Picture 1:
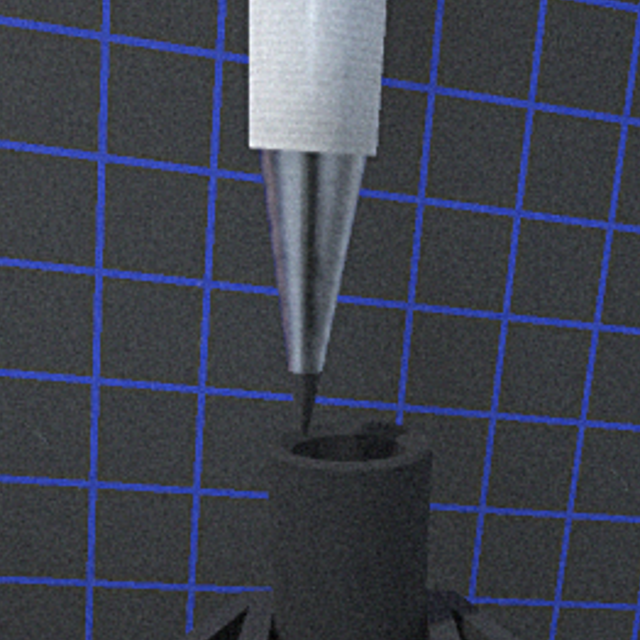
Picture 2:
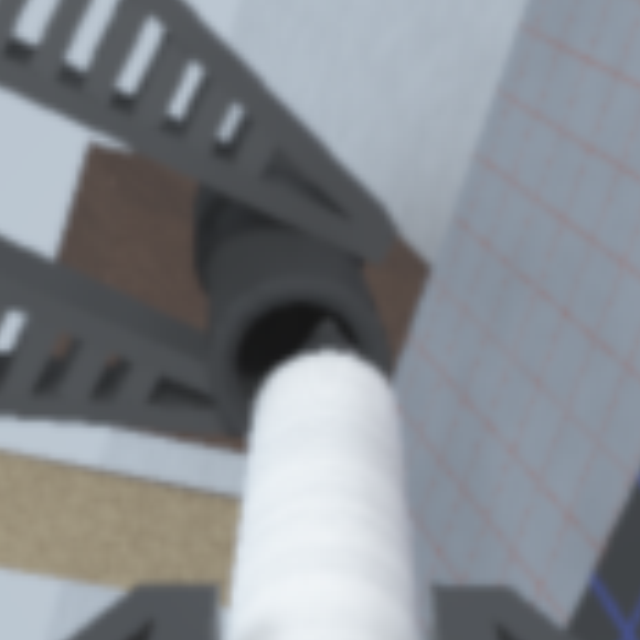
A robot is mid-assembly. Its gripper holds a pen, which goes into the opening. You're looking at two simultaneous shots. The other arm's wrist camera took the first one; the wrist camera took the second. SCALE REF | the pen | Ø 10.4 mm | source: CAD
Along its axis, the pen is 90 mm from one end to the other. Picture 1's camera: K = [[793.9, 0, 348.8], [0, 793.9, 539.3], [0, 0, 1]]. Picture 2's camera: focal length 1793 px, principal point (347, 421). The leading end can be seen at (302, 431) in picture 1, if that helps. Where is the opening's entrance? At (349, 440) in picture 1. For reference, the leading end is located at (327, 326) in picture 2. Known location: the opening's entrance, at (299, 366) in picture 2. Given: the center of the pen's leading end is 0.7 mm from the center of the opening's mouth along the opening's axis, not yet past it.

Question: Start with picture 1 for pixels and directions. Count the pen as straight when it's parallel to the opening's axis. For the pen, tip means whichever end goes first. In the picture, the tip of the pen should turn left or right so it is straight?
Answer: right
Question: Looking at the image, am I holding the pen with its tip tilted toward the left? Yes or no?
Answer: Yes
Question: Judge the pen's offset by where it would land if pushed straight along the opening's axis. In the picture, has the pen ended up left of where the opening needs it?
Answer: Yes
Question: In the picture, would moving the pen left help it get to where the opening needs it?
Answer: No
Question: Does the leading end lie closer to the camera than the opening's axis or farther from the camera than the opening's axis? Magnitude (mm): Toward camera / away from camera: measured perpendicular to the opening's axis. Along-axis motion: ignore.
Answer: Farther, 0.5 mm
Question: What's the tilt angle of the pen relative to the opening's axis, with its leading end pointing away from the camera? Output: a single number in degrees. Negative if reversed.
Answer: 3
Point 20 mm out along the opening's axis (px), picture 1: (349, 213)
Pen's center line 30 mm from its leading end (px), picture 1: (315, 68)
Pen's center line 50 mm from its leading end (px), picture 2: (325, 570)
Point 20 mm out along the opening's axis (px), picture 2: (313, 440)
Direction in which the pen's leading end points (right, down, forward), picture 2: [-0.01, -0.34, 0.94]
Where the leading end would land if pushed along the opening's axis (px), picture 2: (327, 324)
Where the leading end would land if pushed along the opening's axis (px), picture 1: (303, 439)
